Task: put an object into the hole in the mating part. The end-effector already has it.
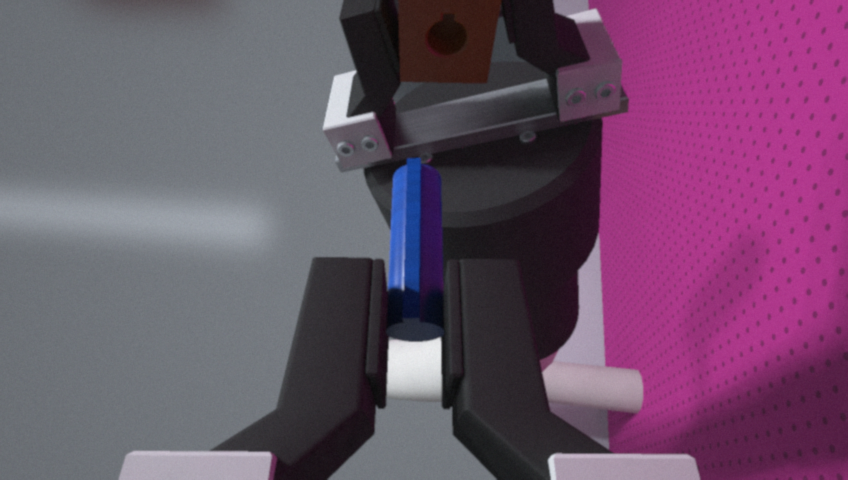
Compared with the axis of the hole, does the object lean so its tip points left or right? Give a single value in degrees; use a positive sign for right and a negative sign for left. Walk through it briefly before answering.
Tip at (417, 179)
30 mm back along its center line: (415, 315)
If it were straight, that would be at (415, 315)
The difference has a component of 0.0 px left
At about 5.73 px/mm, that's 0.0 / 5.73 = 0.0 mm
Its rear end leans asin(0.0 / 30) = 0° that way
=> 0
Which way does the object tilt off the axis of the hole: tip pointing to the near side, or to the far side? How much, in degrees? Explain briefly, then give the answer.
If it were straight, the object would be seen about 52° from end-on
It's seen about 52° from end-on
Its rear end leans 52 - 52 = 0°
=> 0°
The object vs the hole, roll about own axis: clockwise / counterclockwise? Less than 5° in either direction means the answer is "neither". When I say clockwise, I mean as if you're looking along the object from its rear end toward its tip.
Counterclockwise
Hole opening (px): (446, 39)
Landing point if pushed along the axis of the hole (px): (419, 39)
